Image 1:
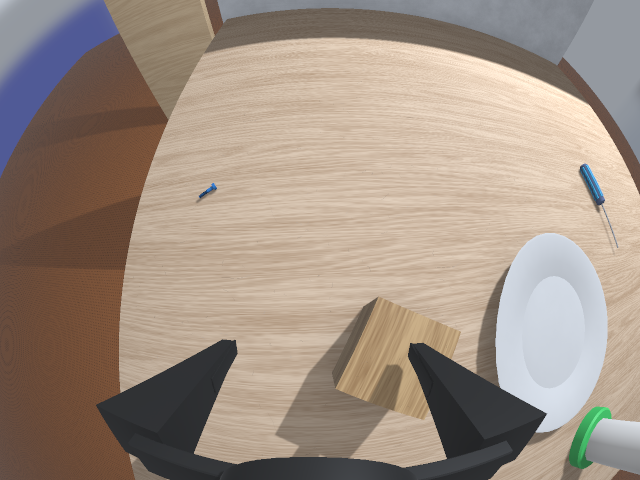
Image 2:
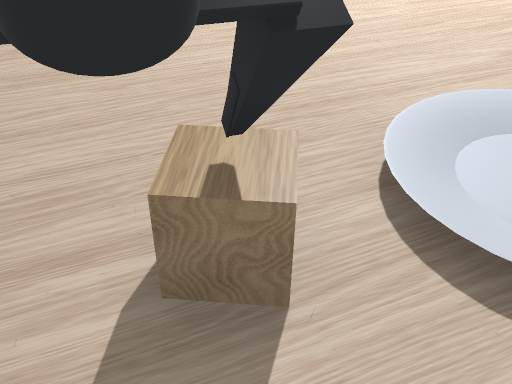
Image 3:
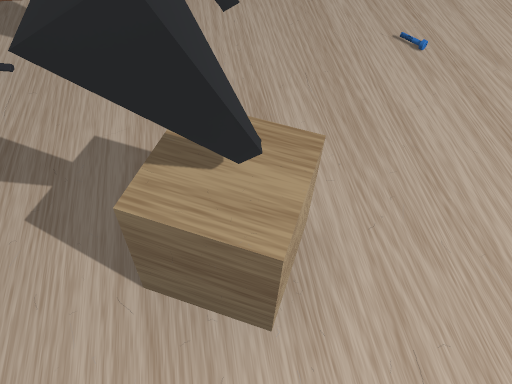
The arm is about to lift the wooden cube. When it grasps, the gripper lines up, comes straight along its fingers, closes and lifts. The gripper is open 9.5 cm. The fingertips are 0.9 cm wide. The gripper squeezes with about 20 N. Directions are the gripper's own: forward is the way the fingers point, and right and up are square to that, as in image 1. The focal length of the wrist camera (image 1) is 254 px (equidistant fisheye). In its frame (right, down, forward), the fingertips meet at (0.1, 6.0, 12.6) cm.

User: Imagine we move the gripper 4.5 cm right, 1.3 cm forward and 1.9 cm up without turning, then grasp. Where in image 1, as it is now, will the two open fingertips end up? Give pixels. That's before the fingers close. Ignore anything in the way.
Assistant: (319, 310) and (472, 304)

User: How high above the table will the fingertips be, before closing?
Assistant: 7.0 cm

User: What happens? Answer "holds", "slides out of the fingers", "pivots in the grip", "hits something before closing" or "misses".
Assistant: misses

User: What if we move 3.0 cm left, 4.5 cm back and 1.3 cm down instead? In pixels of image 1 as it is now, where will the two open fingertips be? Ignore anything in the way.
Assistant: (157, 405) and (361, 432)

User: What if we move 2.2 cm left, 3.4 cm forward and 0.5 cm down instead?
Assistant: (223, 324) and (361, 330)

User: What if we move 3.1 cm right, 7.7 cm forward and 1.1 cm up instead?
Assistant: (303, 284) and (417, 284)

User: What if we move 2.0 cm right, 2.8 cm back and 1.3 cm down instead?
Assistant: (262, 402) and (453, 395)
